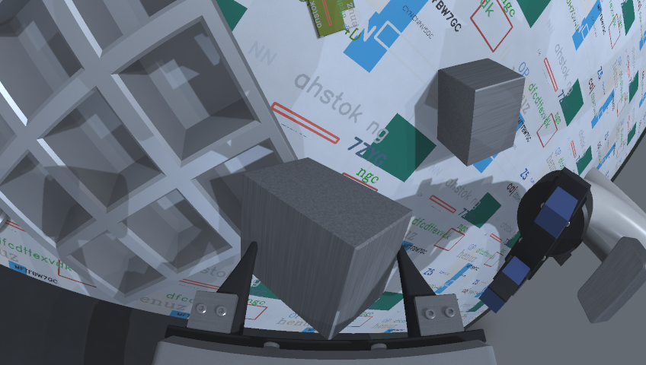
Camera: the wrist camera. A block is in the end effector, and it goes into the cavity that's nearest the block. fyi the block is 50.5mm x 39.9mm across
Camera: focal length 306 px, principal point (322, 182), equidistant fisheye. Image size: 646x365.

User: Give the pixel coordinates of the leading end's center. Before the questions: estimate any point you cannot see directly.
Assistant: (272, 209)
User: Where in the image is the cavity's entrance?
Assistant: (254, 196)
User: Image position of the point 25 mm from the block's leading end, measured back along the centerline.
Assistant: (307, 234)
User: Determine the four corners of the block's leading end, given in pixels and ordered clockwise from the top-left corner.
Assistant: (243, 174), (305, 158), (295, 235), (241, 260)
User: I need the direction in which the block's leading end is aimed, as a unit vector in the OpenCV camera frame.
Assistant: [-0.73, -0.40, 0.56]
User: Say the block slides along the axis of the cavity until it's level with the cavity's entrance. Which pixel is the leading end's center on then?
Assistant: (268, 193)
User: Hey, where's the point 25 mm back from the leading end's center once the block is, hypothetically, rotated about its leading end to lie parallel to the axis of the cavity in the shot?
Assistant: (283, 246)
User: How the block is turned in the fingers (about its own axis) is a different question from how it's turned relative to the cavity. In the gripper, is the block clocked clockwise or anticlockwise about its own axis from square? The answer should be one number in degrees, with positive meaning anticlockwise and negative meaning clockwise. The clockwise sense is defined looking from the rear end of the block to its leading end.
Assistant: -13
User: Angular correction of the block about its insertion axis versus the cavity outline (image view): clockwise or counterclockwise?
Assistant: counterclockwise
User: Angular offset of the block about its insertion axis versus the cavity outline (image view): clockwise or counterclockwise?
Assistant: clockwise
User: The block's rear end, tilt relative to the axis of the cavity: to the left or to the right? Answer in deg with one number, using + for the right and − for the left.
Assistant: 29
